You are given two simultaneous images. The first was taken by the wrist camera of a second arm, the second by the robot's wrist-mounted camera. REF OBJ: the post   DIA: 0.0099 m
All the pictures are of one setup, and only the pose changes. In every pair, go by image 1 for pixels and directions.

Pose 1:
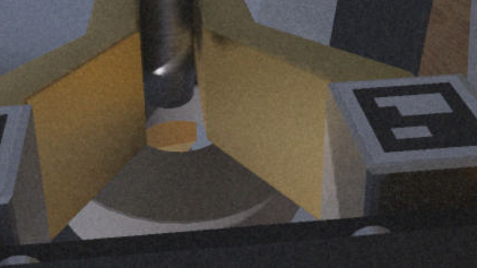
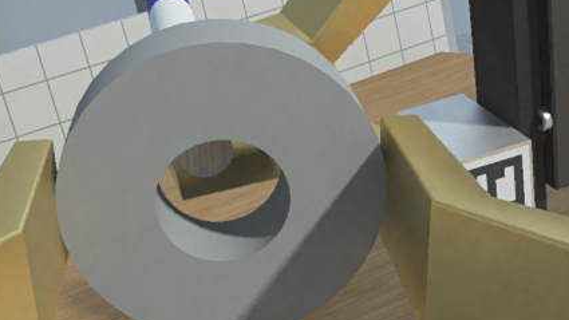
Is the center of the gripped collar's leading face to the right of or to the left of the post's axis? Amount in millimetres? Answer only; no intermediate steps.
right, 1.9 mm
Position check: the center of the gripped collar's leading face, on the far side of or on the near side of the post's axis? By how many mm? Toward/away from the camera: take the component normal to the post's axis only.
near side, 1.5 mm
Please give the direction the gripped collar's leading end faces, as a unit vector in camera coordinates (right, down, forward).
[0.00, -0.84, -0.54]

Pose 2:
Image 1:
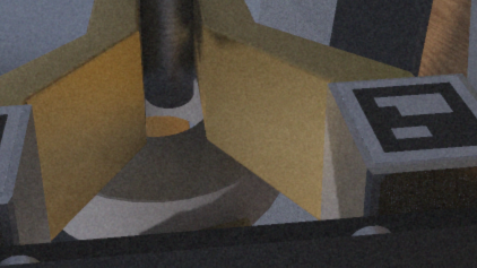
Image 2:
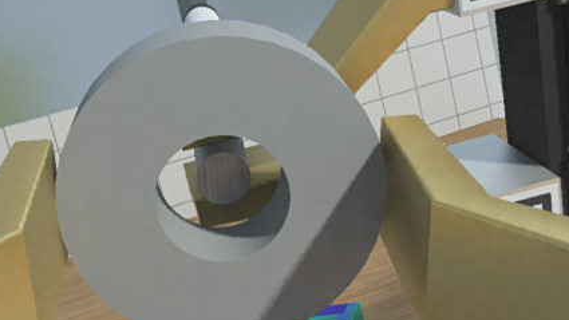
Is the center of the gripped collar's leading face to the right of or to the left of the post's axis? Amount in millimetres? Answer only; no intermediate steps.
left, 2.4 mm
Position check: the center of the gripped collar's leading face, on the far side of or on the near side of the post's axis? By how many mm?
far side, 0.3 mm
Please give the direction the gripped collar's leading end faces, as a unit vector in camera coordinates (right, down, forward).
[-0.02, -0.88, -0.48]

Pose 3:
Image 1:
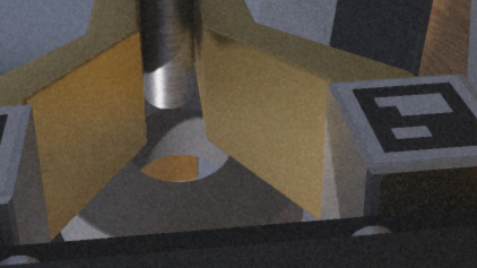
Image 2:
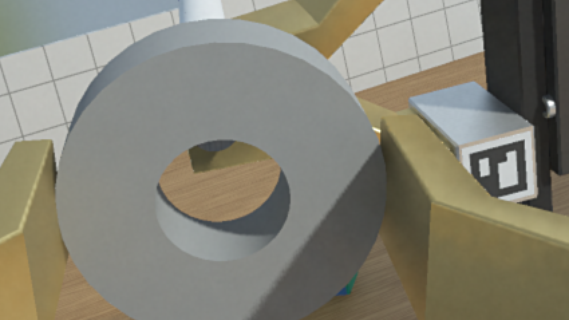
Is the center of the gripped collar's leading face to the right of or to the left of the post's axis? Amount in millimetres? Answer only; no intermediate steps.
right, 1.8 mm
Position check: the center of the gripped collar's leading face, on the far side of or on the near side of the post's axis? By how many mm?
far side, 0.3 mm
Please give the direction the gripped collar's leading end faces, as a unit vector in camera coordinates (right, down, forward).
[-0.01, -0.88, -0.48]

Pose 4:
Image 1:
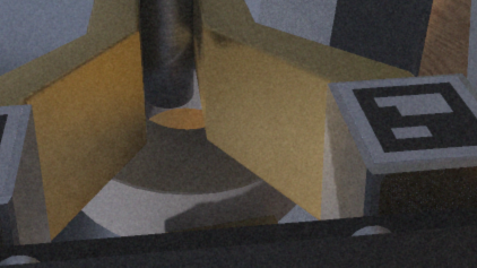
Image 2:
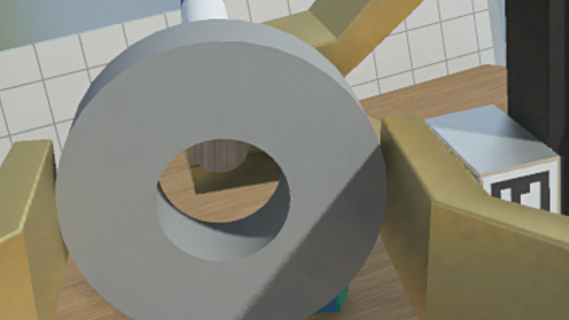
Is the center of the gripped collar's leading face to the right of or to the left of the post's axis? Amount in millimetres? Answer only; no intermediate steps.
right, 3.5 mm
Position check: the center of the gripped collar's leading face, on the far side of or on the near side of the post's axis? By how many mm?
far side, 1.0 mm
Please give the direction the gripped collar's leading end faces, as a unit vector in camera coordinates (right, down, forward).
[0.01, -0.87, -0.49]

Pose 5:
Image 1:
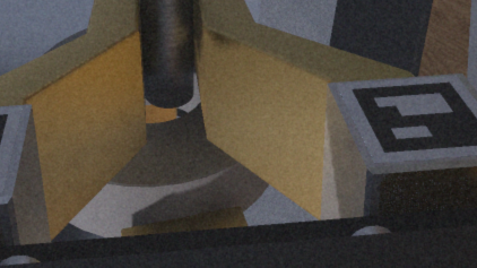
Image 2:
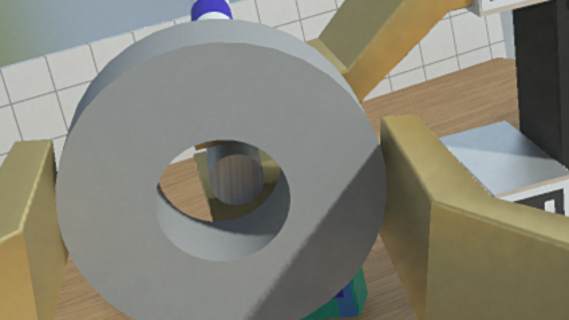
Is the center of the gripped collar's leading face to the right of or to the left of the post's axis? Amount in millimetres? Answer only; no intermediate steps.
left, 3.5 mm
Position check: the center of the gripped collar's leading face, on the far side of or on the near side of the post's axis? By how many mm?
far side, 2.5 mm
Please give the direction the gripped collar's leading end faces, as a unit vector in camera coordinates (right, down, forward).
[-0.01, -0.88, -0.48]
